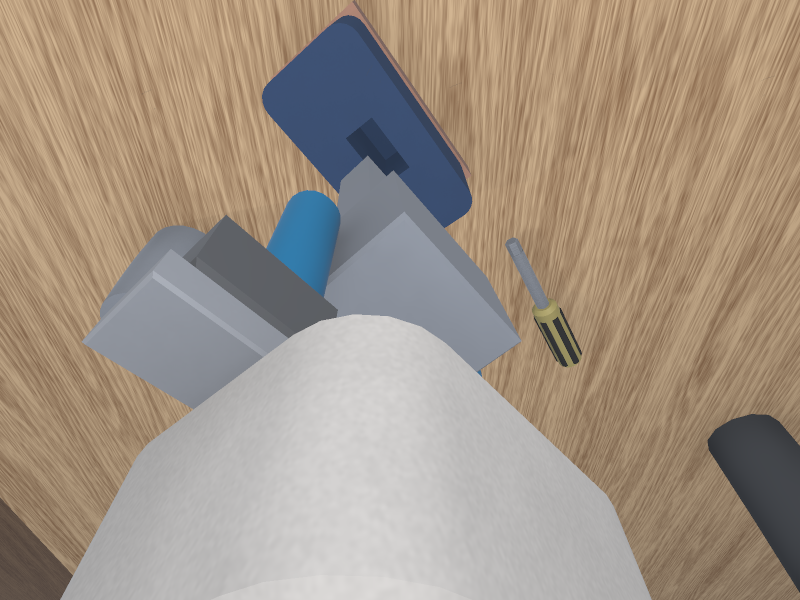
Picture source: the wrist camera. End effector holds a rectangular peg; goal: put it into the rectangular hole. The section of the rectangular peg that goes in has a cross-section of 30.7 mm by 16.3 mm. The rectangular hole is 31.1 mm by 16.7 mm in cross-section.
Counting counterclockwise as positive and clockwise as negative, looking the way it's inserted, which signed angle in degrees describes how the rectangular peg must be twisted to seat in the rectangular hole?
-4°

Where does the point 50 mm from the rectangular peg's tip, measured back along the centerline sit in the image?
[382, 232]

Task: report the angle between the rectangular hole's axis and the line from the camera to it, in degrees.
18 degrees

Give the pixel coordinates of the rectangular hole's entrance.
[378, 153]

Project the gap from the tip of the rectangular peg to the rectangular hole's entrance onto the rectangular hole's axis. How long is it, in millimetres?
34.4 mm

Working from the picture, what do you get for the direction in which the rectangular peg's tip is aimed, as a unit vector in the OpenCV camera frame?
[-0.07, -0.48, 0.87]

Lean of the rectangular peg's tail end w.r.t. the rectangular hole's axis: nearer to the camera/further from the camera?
Nearer

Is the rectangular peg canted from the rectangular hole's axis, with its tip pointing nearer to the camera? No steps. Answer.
No

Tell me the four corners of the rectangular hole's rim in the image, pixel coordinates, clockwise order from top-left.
[345, 138], [371, 117], [409, 167], [384, 185]

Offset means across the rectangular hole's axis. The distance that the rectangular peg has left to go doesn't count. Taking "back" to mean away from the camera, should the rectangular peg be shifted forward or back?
forward

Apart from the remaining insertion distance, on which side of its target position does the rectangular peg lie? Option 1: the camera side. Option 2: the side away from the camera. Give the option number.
2

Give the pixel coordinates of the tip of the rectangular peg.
[377, 193]

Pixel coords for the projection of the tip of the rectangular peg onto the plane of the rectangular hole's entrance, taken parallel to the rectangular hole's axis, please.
[379, 167]

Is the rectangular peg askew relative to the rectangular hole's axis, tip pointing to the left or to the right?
Left

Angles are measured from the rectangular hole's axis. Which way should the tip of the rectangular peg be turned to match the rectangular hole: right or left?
Right
